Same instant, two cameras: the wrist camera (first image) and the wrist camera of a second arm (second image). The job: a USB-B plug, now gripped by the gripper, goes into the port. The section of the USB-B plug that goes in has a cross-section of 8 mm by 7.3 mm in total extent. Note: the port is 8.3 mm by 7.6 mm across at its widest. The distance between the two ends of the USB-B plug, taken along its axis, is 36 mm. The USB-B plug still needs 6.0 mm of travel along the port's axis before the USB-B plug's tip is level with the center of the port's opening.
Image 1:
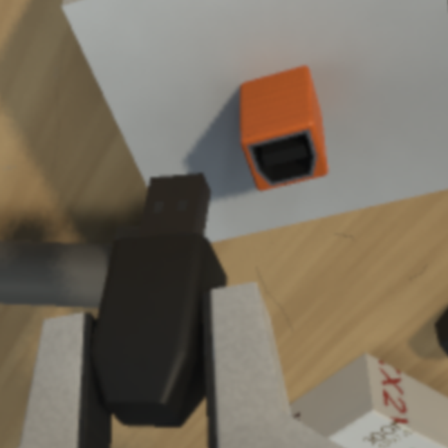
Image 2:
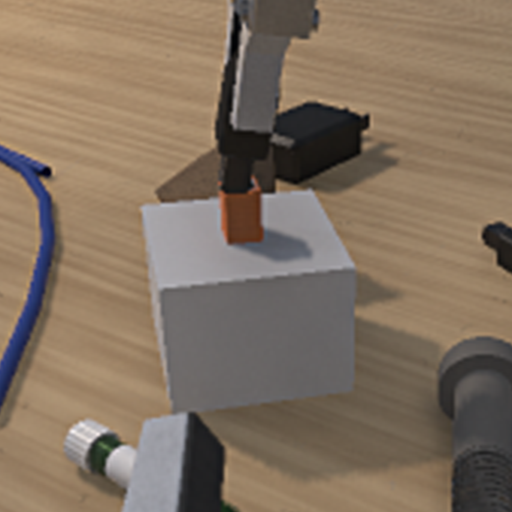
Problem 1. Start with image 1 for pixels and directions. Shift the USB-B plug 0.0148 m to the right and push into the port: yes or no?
No. Tilt the USB-B plug's back end 7 degrees to the right and 13 degrees toward the viewer, pivoting on its tip. Twist it 3 degrees anticlockwise, as seen from its back end. Then make that move, and slide it straight in.

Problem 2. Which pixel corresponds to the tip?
[183, 189]

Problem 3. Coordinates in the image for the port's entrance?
[284, 159]

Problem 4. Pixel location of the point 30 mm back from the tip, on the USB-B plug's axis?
[150, 374]

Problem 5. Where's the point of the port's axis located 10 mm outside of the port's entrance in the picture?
[287, 204]

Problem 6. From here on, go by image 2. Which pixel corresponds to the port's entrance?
[239, 185]

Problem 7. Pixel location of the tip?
[232, 186]

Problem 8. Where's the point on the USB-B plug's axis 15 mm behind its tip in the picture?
[242, 134]

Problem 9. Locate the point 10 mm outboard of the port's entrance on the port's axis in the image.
[237, 150]

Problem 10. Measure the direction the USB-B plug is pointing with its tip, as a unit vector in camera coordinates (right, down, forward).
[-0.23, 0.72, 0.66]

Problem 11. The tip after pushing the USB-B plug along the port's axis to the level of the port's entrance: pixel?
[234, 207]

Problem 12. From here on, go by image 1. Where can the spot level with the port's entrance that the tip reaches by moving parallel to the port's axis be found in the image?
[185, 163]
